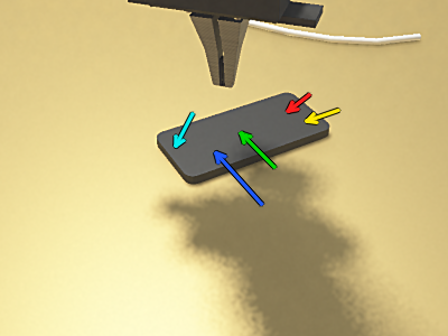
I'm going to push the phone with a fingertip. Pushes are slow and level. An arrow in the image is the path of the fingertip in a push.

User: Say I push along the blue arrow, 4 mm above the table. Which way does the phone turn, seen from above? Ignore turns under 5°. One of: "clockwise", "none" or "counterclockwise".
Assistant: clockwise
